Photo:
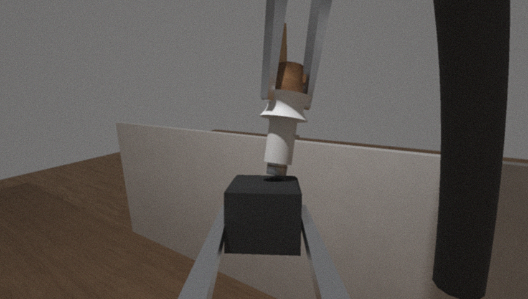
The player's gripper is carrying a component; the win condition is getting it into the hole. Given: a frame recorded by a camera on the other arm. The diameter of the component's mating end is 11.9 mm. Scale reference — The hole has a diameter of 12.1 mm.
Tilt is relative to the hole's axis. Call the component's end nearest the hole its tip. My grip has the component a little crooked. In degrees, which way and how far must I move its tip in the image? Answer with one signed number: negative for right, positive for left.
-7°
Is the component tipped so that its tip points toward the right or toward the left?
Its tip points toward the left.
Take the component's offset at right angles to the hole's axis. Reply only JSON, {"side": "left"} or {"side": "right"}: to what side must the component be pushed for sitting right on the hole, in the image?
{"side": "left"}
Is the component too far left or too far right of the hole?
right
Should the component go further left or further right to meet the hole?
left
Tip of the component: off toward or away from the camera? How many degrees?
Toward, 7°
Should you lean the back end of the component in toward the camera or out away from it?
toward
